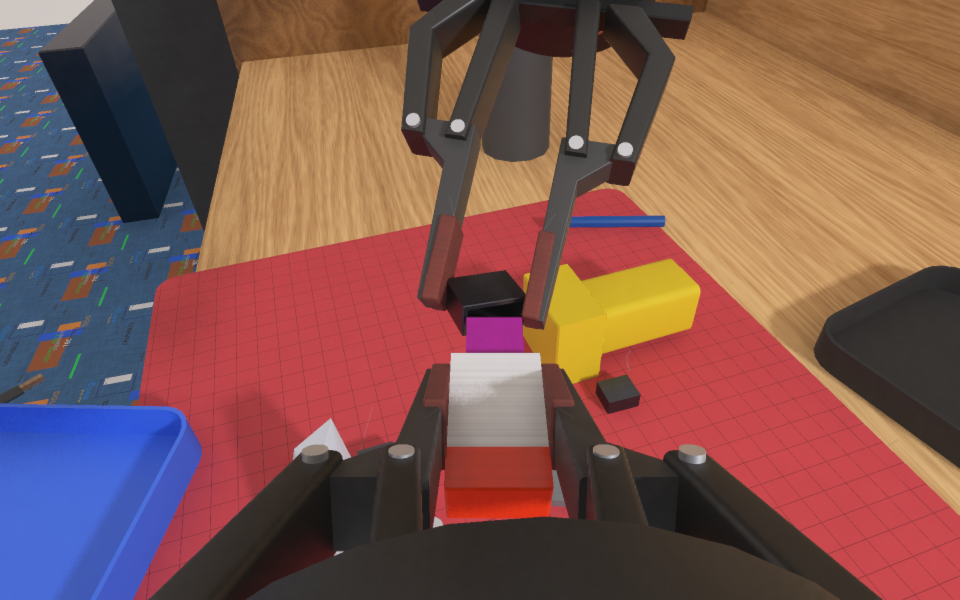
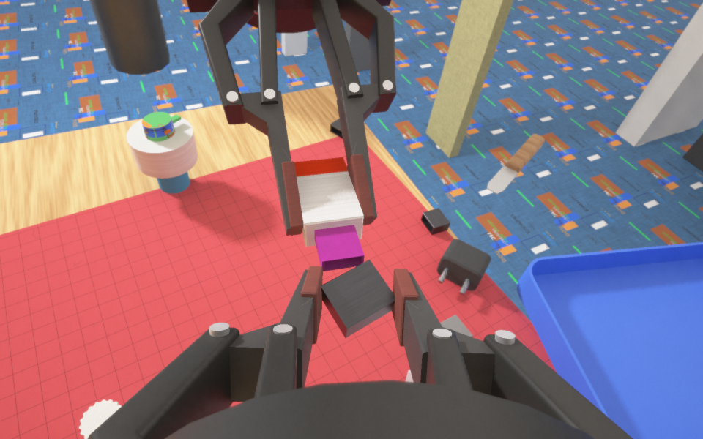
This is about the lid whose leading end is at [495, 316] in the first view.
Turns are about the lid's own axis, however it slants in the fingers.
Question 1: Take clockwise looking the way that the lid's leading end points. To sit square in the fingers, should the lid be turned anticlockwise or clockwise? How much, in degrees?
Anticlockwise, 3.5 degrees
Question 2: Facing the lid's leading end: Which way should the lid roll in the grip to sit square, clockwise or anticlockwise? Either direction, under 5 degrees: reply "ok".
ok
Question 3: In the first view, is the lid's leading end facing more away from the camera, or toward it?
Toward
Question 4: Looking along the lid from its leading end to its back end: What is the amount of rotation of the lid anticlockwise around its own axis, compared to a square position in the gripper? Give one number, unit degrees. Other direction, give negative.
3.5
